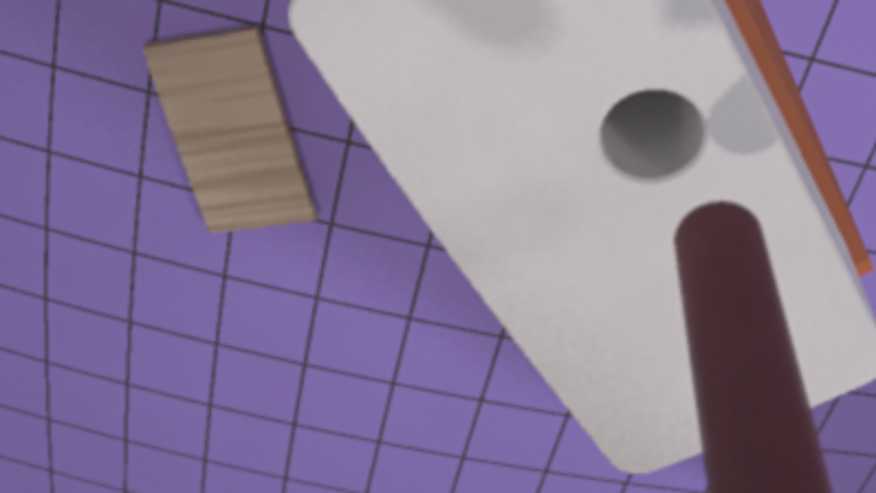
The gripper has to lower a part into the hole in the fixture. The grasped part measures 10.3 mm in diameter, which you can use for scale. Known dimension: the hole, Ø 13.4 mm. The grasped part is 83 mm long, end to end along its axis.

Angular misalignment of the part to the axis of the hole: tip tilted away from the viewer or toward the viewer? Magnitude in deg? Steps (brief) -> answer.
Tip at (717,232)
30 mm back along its center line: (750,395)
If it were straight, that would be at (763,417)
The difference has a component of 22.4 px toward the viewer
At about 7.16 px/mm, that's 22.4 / 7.16 = 3.1 mm
Its tail end leans asin(3.1 / 30) = 6° that way, so its tip points away from the viewer
Answer: Away, 6°
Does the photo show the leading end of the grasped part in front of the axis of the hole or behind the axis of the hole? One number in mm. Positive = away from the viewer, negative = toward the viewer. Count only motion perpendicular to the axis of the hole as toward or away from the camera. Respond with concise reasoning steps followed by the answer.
Tip at (717,232), hole at (652,136)
Gap along the axis ≈ 17.4 mm
Pushed straight in, it lands at (697,152)
Its miss has a component of 24.9 px away from the viewer
Scale that way ≈ 6.58 px/mm
Offset = 24.9 / 6.58 = 3.8 mm
Answer: 3.8
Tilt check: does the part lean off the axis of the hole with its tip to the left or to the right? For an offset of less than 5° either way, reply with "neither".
neither
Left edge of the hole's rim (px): (600,147)
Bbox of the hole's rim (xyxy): [599, 91, 704, 180]
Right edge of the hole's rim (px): (704,125)
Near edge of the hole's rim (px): (642,92)
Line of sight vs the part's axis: 32°
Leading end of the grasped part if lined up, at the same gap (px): (667,216)
